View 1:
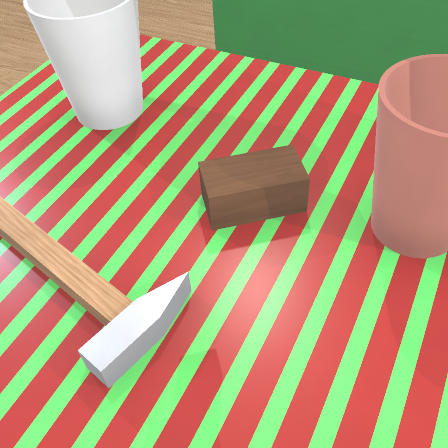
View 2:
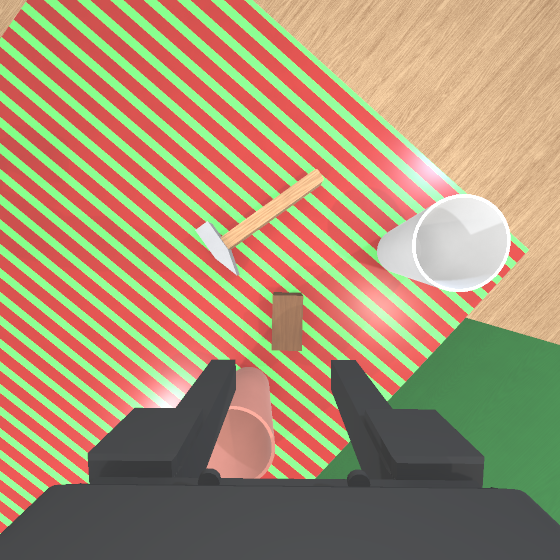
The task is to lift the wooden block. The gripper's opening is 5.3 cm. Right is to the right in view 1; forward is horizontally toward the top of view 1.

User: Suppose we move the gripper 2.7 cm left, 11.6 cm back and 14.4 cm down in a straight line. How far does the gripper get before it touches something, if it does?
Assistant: All the way
